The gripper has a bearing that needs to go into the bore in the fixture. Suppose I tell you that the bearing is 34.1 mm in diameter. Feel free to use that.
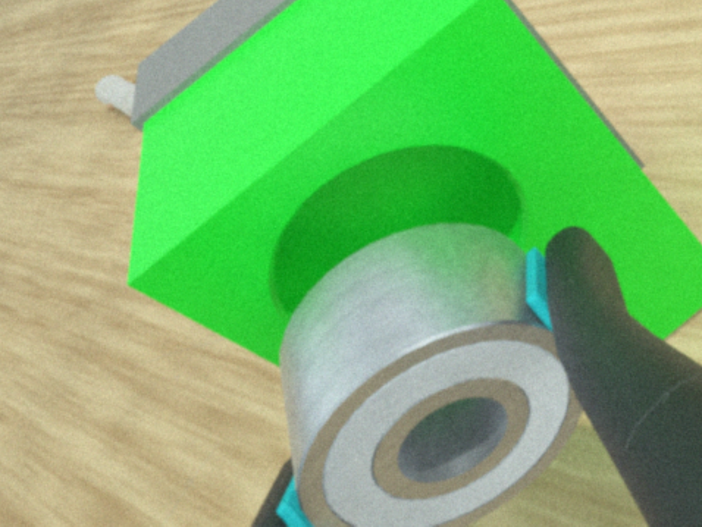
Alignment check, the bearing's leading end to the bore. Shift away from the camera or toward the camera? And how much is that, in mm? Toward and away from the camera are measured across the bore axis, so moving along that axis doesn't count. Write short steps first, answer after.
Leading end at [416, 330], bore at [407, 254]
Gap along the axis ≈ 9.2 mm
Pushed straight in, it lands at [400, 278]
Its miss has a component of 19.8 px away from the camera
Scale that way ≈ 5.12 px/mm
Offset = 19.8 / 5.12 = 3.9 mm
Answer: Toward, 3.9 mm
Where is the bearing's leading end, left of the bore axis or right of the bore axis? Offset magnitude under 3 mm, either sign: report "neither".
neither
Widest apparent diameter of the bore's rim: 263 px
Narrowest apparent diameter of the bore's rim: 182 px
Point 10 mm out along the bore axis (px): [425, 309]
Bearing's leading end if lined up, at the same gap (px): [423, 304]
